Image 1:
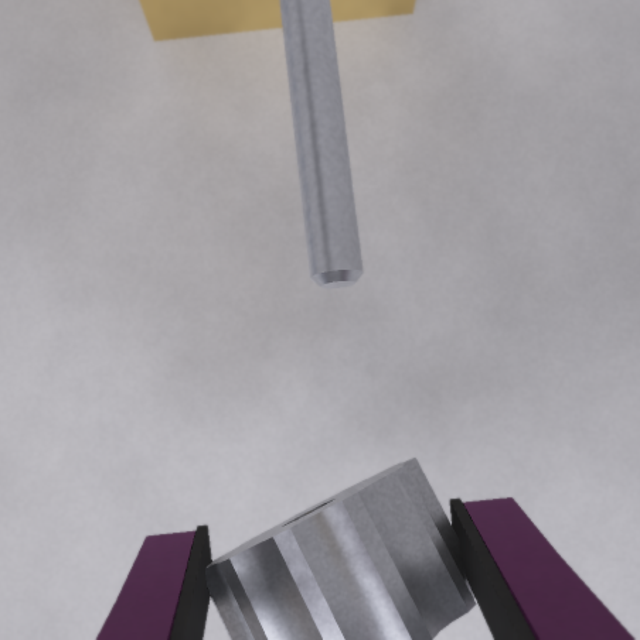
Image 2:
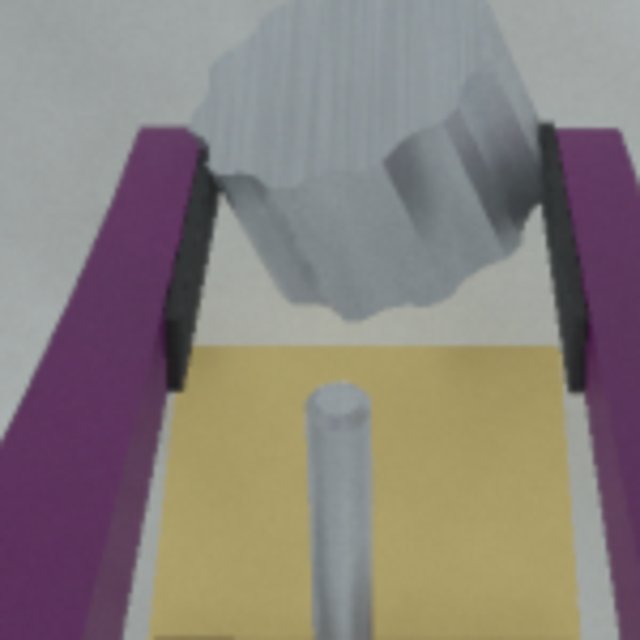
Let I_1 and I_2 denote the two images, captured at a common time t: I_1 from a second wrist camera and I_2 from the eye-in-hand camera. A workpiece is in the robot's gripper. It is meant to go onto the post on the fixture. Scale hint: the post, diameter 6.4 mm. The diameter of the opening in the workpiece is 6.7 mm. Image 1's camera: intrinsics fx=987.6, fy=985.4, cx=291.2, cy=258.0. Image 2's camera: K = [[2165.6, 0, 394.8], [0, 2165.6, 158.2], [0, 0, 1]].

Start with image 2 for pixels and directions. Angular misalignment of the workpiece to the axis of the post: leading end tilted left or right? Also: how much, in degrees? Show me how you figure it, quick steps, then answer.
Leading end at (406, 204)
10 mm back along its center line: (364, 121)
If it were straight, that would be at (407, 116)
The difference has a component of 42.7 px left
At about 11.92 px/mm, that's 42.7 / 11.92 = 3.6 mm
Its rear end leans asin(3.6 / 10) = 21° that way, so its leading end points right
Final answer: Right, 21 degrees
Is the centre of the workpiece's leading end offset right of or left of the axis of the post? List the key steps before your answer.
Leading end at (406, 204), post at (338, 398)
Gap along the axis ≈ 25.6 mm
Pushed straight on, it lands at (404, 405)
Its miss has a component of 66.1 px right
Scale that way ≈ 10.56 px/mm
Offset = 66.1 / 10.56 = 6.3 mm
Final answer: Right
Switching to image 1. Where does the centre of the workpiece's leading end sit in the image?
(308, 512)
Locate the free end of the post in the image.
(337, 284)
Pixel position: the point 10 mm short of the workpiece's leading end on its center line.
(349, 596)
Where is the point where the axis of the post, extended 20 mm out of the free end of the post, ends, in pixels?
(357, 456)
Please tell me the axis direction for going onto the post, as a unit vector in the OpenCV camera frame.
[-0.10, -0.97, 0.22]
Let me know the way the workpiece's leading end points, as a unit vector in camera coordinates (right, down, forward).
[-0.45, -0.87, 0.19]
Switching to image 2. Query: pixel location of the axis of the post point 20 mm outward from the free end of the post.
(335, 245)
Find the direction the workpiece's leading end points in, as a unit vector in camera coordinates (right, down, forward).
[0.35, 0.71, 0.60]
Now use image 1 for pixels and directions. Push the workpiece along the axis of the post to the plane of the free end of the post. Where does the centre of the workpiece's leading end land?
(284, 289)
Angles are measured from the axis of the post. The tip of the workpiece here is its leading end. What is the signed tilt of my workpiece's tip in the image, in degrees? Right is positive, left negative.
-21°
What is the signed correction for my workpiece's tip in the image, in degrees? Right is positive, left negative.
21°
